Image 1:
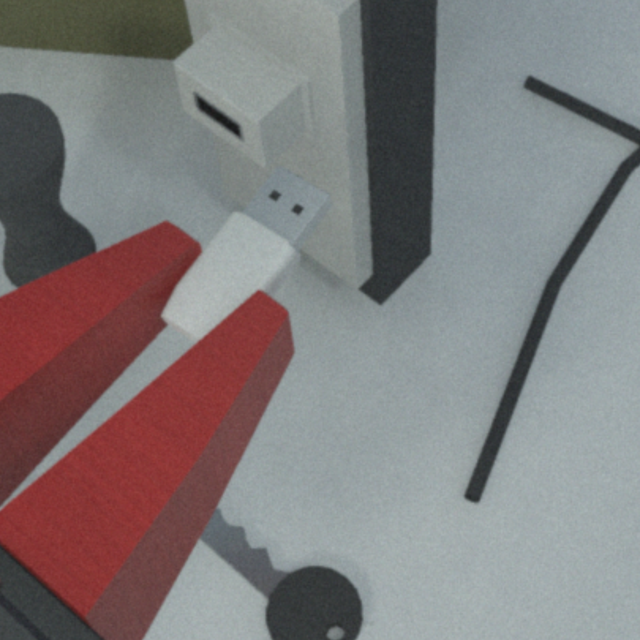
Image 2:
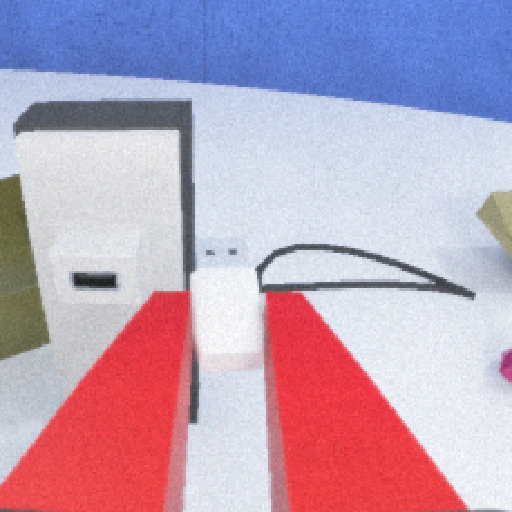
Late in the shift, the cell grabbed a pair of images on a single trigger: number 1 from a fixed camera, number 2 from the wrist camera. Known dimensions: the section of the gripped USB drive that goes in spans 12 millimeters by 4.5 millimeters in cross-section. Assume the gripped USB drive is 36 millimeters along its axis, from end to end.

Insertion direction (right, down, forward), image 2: [-0.01, -0.46, 0.89]
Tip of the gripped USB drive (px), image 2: [219, 243]
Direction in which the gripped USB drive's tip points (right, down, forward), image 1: [0.56, -0.78, 0.27]
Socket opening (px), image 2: [94, 280]
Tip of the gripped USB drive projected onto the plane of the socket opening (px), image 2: [220, 224]
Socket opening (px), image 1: [218, 116]
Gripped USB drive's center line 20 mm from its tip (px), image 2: [225, 304]

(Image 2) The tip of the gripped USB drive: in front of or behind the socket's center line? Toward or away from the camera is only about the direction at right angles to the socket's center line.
In front

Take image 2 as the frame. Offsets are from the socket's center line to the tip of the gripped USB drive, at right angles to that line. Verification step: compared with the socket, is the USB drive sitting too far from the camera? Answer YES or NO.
NO

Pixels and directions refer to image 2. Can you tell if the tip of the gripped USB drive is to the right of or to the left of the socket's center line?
Right
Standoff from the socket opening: 9.3 mm

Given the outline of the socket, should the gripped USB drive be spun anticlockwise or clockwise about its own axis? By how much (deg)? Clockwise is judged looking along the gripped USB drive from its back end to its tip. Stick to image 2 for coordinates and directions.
0°
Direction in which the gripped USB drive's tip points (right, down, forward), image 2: [-0.09, -0.61, 0.79]
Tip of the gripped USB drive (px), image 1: [306, 184]

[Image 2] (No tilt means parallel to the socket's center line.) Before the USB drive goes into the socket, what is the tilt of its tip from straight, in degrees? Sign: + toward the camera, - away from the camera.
+9°
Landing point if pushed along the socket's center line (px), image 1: [339, 152]
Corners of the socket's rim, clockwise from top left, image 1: [196, 94], [239, 125], [241, 139], [199, 108]
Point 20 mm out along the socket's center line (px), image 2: [79, 326]

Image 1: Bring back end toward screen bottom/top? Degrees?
Toward screen top, 9°

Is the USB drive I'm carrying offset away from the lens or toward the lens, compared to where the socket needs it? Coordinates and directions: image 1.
It's offset toward the lens.

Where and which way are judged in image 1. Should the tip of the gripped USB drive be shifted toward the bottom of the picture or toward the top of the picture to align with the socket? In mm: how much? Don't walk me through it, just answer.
21.3 mm up
